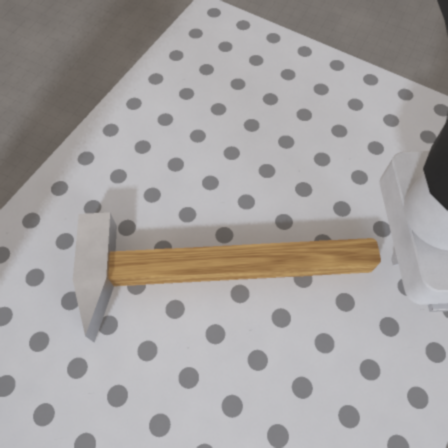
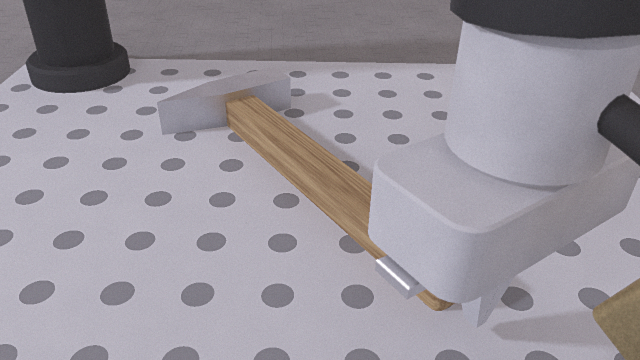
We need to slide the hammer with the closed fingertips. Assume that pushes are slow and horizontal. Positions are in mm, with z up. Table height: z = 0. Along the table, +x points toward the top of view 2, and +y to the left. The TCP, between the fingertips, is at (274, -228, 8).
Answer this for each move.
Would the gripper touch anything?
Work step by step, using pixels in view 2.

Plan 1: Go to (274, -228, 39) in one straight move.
Path of the gripper's tip: (474, 321) to (486, 274)
Height above the table: 8 mm to 39 mm
Nothing is in the way.
Answer: No
